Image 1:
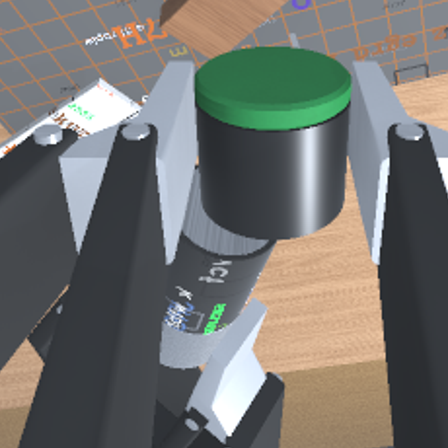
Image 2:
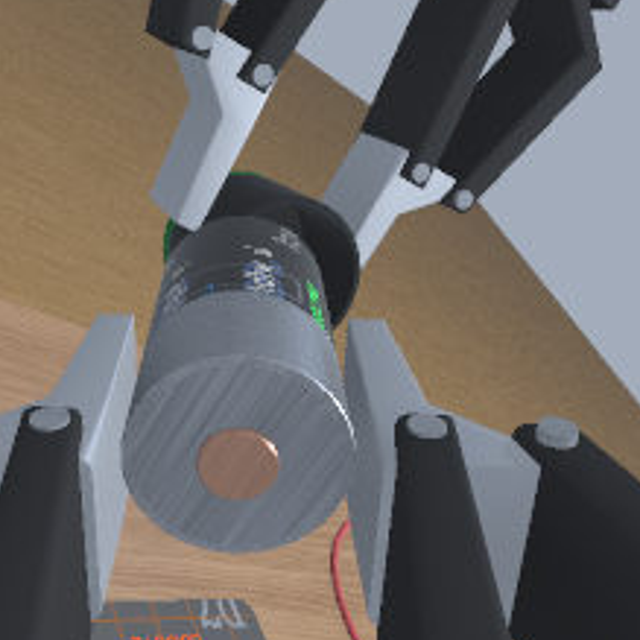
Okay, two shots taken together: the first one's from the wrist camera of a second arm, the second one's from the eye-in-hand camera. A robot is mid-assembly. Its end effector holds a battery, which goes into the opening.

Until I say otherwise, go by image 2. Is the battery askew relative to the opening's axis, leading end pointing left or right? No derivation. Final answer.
right

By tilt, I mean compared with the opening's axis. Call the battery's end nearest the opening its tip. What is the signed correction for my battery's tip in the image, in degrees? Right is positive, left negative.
-22°

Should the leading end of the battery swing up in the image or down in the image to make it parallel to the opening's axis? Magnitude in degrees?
4 degrees down

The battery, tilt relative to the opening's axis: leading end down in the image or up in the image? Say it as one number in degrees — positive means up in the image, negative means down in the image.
4
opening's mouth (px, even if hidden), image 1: (272, 194)
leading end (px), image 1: (226, 207)
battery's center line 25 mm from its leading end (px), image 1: (206, 258)
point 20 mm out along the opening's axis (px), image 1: (272, 255)
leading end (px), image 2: (241, 292)
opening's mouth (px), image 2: (287, 280)
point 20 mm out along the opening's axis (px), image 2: (328, 309)
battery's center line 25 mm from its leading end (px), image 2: (240, 347)
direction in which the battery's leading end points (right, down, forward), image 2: [-0.01, -0.43, 0.90]
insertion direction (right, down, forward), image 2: [-0.38, -0.34, 0.86]
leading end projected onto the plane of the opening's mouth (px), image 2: (228, 281)
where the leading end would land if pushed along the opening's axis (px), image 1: (225, 182)
